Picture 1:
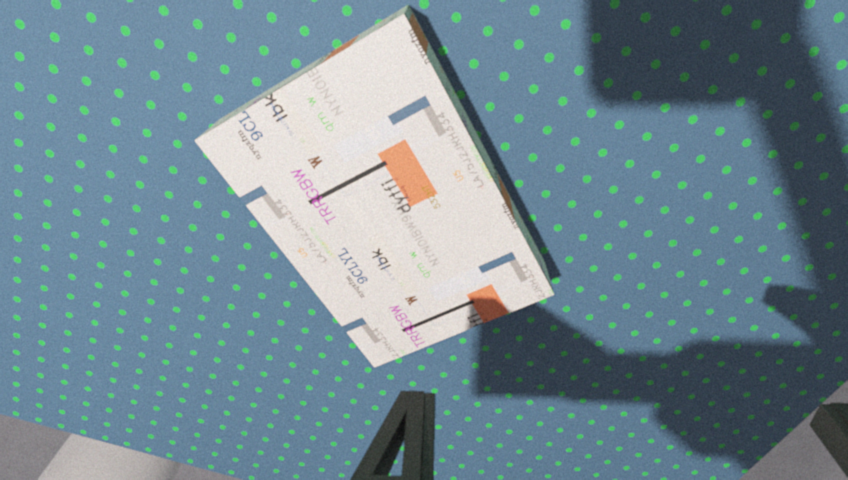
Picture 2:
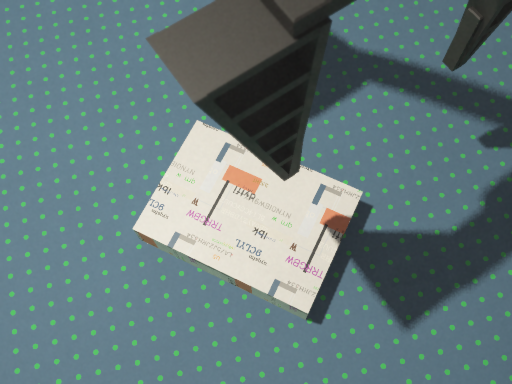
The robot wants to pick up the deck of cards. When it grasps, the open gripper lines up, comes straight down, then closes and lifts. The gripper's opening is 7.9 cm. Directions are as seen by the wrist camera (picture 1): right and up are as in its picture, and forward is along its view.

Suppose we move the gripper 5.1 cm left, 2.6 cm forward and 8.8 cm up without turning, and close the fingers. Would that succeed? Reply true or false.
false
